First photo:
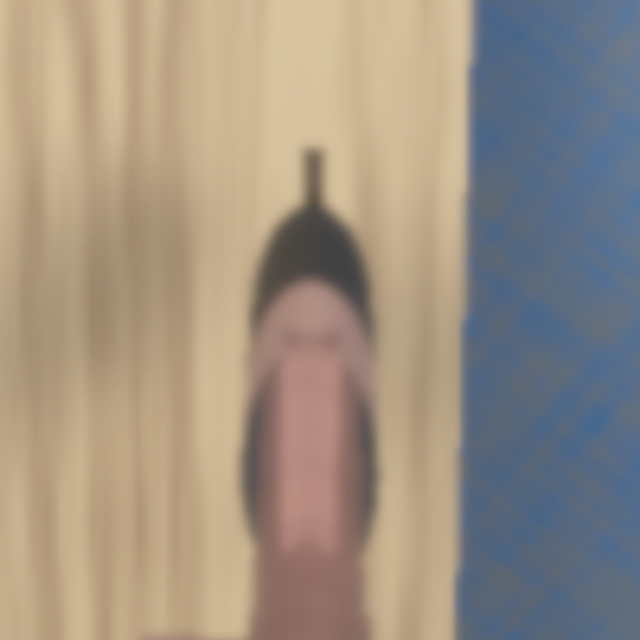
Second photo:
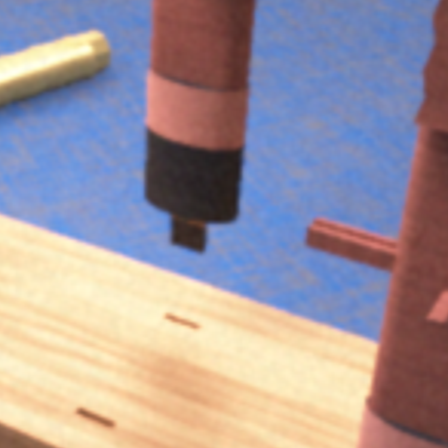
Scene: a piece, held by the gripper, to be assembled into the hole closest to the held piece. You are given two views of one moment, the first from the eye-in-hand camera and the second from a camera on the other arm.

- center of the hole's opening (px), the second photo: [182, 321]
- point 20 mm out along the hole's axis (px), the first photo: [311, 337]
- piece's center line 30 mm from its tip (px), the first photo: [308, 550]
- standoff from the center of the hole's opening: 11.4 mm
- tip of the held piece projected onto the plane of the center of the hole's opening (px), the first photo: [313, 190]
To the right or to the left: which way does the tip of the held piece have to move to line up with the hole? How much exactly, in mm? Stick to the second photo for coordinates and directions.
0.0 mm
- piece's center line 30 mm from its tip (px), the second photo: [202, 17]
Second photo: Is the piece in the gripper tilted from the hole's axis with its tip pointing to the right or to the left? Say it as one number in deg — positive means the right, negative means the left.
0.0
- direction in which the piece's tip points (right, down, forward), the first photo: [0.12, -0.20, 0.97]
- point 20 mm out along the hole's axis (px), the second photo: [191, 187]
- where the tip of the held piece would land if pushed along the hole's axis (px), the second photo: [182, 321]
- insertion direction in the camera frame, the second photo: [0.03, 0.81, 0.58]
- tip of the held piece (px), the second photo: [187, 247]
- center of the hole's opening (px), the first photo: [313, 190]
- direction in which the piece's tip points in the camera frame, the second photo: [0.03, 0.81, 0.58]
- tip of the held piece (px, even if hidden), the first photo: [312, 269]
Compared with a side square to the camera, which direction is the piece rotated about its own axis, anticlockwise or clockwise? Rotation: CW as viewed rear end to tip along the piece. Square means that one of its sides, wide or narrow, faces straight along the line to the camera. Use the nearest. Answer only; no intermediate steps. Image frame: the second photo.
clockwise
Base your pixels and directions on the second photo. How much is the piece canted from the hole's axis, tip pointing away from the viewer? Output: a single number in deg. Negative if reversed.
0.0
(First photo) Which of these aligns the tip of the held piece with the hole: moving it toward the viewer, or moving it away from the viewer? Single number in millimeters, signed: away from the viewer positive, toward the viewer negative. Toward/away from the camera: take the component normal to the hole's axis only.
0.0
